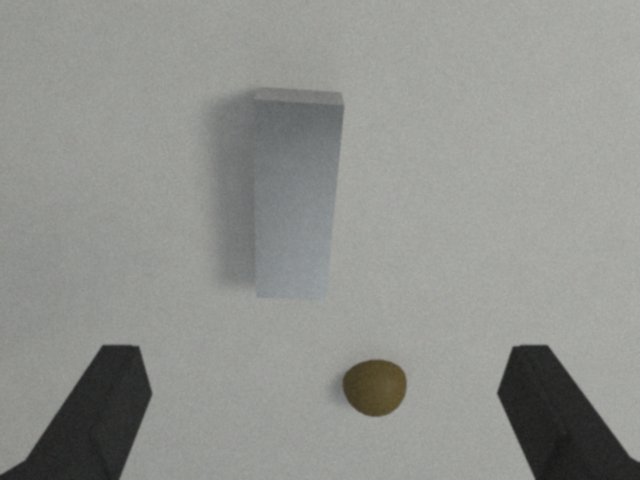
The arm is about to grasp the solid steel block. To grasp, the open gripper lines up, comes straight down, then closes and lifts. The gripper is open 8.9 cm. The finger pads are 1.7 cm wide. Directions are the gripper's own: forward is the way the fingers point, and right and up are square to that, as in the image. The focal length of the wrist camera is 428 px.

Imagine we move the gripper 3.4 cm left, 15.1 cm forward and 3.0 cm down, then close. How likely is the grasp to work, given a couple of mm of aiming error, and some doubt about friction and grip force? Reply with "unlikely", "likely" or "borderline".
borderline

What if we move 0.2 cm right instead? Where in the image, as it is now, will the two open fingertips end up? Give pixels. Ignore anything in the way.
[154, 369] and [510, 369]

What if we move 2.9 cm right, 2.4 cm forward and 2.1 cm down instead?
[275, 357] and [548, 357]

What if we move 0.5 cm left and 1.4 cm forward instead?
[146, 330] and [467, 330]

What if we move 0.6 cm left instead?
[120, 369] and [478, 369]

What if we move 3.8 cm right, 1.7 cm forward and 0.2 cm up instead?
[300, 319] and [614, 319]

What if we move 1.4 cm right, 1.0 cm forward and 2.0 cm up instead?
[204, 281] and [566, 283]

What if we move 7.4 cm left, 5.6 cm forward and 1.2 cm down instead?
[1, 276] and [242, 276]

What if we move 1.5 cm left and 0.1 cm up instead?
[86, 366] and [446, 366]
